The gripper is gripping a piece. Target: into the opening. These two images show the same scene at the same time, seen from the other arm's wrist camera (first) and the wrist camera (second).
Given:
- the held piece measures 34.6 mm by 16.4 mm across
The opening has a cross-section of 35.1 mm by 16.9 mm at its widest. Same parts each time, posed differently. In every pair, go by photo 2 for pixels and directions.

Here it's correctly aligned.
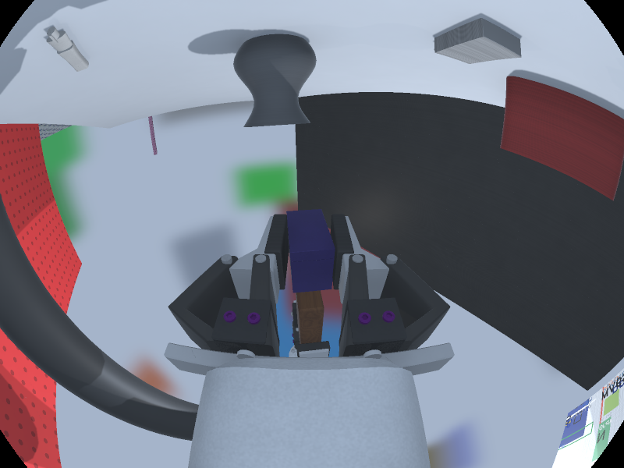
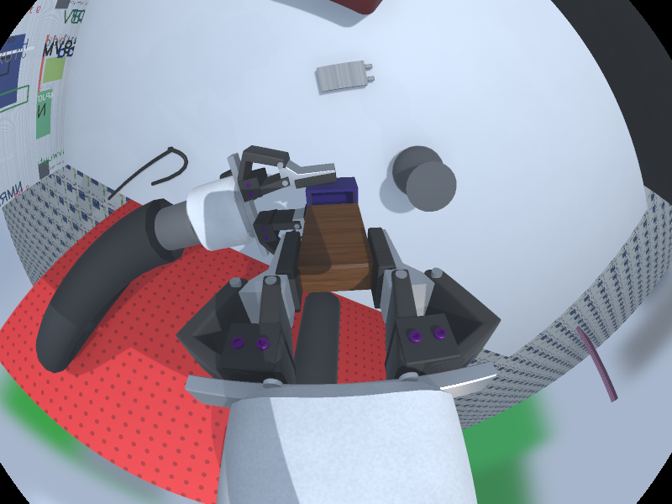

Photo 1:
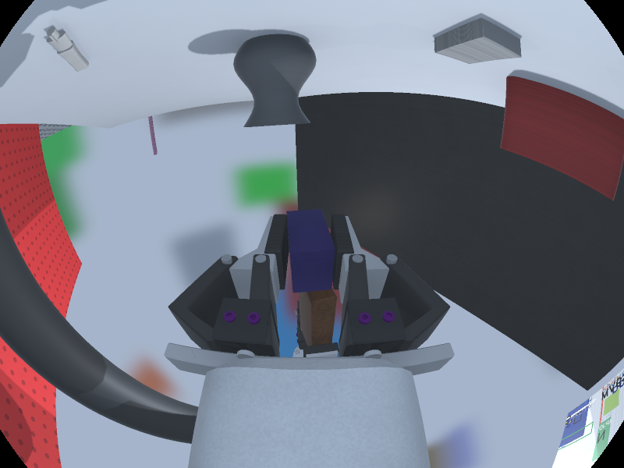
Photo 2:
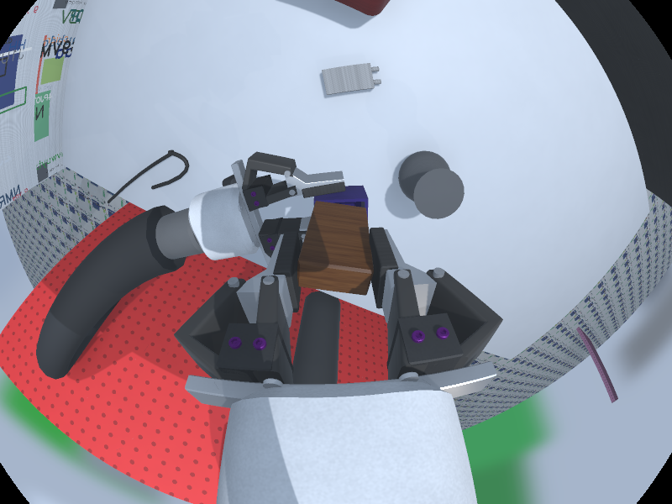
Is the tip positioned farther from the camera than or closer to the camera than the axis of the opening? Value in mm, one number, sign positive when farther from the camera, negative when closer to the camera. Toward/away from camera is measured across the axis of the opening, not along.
-4.8
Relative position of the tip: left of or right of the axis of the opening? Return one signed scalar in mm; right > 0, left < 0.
-1.5
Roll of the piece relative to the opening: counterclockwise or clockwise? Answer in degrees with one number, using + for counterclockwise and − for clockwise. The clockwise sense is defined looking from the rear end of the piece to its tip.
-10
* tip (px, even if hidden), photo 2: (339, 214)
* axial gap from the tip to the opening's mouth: 11.6 mm

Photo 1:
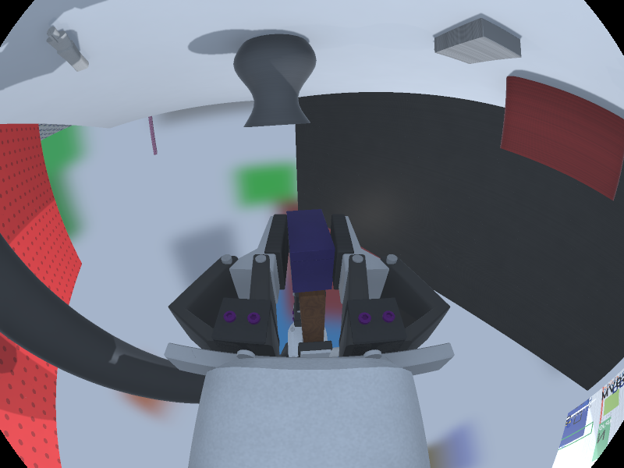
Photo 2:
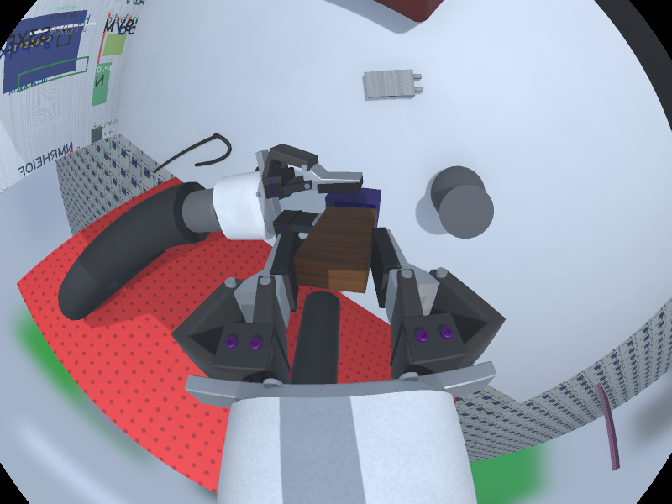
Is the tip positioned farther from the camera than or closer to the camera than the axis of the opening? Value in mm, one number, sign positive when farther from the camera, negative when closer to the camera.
-2.1
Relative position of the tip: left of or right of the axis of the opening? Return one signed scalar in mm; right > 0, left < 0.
1.5
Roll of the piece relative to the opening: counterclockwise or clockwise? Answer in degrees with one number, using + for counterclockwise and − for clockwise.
3
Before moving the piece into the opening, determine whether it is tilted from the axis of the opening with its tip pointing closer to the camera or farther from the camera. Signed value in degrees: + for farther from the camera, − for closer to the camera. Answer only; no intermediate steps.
1
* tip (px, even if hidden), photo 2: (352, 217)
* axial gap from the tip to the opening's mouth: 11.2 mm

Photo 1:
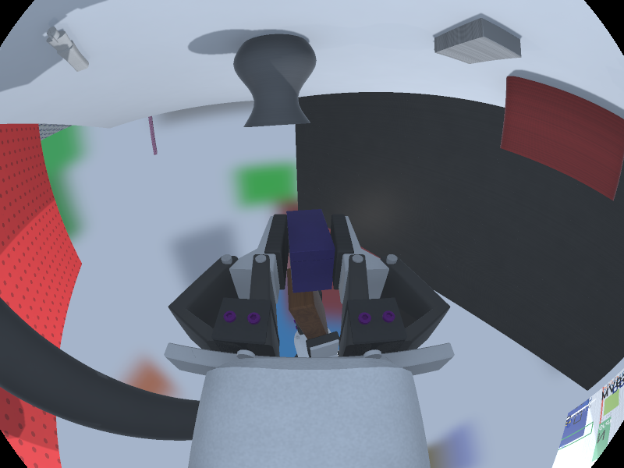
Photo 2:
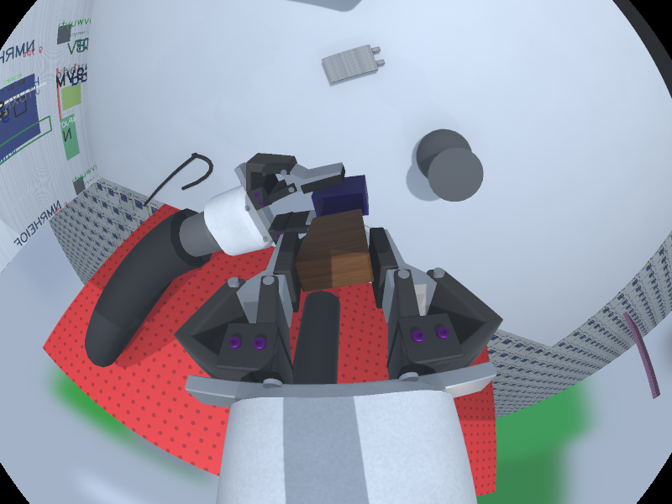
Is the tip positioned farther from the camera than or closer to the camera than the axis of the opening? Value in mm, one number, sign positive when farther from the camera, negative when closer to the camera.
5.9
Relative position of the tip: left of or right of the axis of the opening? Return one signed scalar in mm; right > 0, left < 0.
1.3
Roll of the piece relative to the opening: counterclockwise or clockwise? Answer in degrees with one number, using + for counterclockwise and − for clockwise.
2
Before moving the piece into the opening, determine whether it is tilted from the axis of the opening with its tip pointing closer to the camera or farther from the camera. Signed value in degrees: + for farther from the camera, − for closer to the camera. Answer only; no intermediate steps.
14
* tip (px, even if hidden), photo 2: (338, 223)
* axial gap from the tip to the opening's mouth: 15.2 mm

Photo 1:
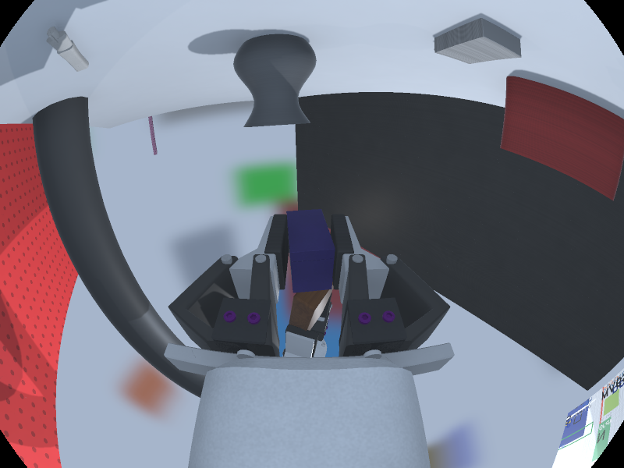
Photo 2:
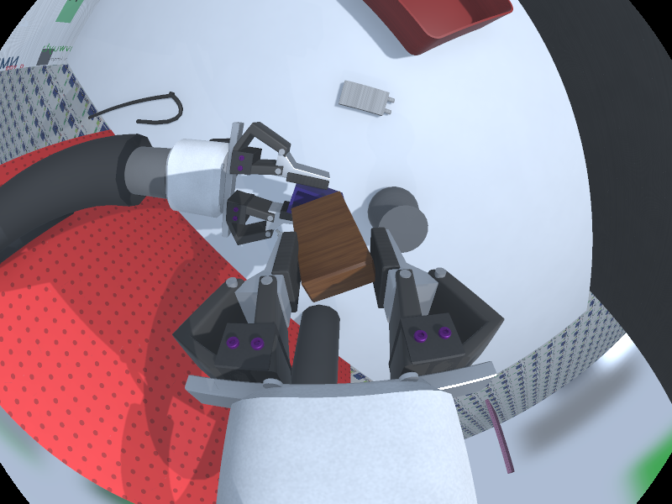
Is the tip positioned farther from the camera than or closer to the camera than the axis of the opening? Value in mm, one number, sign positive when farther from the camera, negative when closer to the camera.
-6.1
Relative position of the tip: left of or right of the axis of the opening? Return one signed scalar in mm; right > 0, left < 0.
2.1
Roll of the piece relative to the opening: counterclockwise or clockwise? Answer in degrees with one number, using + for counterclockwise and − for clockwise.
39
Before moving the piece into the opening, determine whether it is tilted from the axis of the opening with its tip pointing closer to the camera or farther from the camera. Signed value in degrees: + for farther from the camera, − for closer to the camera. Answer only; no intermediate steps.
-10
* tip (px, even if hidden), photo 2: (318, 208)
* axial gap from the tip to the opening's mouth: 17.0 mm

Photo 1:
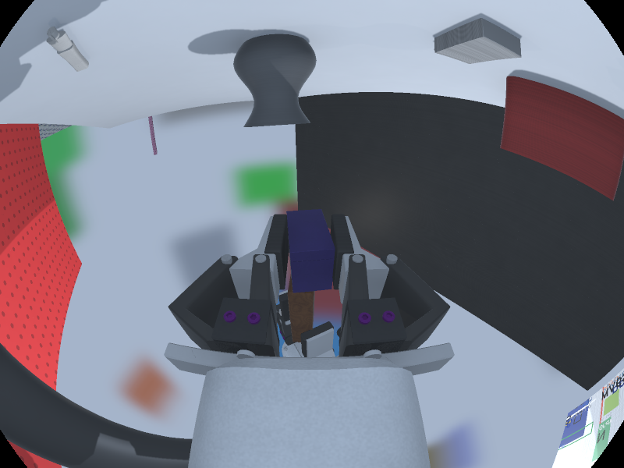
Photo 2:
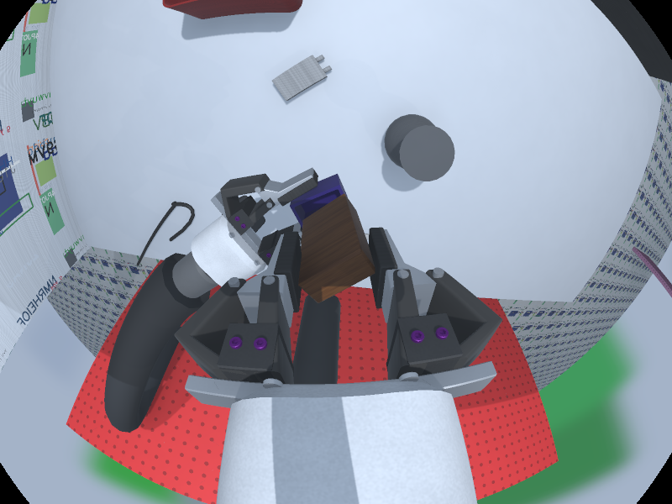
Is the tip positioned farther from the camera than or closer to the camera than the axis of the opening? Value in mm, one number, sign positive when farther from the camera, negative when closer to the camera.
0.4
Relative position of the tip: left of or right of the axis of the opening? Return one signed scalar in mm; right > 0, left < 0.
6.5
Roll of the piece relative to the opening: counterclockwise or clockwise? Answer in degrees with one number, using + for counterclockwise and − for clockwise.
11
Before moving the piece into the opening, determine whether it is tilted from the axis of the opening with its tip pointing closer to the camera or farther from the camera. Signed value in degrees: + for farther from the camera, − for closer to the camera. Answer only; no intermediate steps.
0
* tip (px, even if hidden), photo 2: (329, 215)
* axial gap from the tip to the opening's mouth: 11.6 mm
